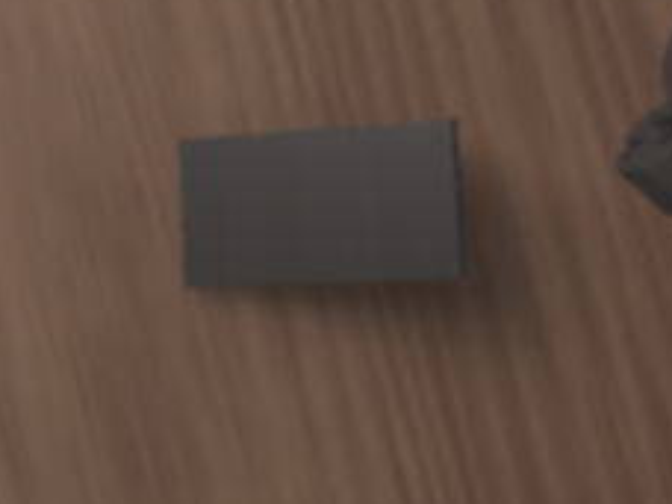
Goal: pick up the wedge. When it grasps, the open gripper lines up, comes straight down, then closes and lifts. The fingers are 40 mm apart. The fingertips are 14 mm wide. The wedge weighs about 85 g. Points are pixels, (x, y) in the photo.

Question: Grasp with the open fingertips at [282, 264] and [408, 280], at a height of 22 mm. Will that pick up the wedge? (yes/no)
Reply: no
